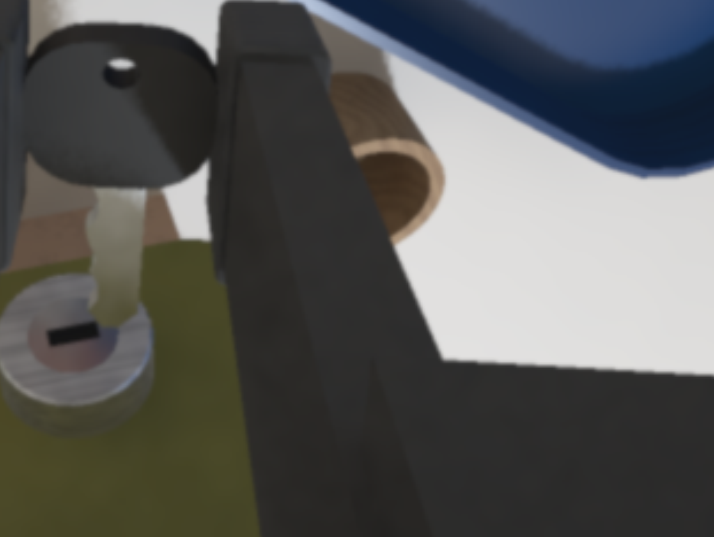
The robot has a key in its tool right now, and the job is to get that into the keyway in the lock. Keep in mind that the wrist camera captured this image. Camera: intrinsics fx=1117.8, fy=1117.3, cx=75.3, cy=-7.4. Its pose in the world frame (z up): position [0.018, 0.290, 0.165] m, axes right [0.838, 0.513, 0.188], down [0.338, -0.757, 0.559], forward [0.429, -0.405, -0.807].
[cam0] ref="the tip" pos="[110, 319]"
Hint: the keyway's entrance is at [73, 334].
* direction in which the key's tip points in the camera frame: [-0.01, 0.81, 0.58]

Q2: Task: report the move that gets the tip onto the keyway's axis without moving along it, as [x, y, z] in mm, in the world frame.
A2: [-3.4, -2.4, -7.6]
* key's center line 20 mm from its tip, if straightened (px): [103, 210]

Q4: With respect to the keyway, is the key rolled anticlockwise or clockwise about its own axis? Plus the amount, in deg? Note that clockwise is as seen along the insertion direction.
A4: 14° clockwise

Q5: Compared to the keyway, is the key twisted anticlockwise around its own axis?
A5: no

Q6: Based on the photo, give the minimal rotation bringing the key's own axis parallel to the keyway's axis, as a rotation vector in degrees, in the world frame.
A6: [-1, 0, 4]
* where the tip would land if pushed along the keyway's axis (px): [113, 373]

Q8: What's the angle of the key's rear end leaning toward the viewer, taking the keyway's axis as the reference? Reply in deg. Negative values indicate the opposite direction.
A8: 0
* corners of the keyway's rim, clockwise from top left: [45, 330], [96, 320], [100, 337], [49, 347]

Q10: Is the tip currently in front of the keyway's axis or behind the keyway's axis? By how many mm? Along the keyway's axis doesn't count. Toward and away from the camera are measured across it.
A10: 7 mm in front

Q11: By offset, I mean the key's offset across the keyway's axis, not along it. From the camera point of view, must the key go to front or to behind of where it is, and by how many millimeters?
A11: To behind, 7 mm

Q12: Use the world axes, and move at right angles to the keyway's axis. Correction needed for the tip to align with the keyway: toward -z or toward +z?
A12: -z
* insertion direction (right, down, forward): [0.06, 0.81, 0.58]

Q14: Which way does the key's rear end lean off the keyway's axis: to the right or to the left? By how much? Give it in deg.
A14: 4° right
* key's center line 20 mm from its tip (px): [115, 210]
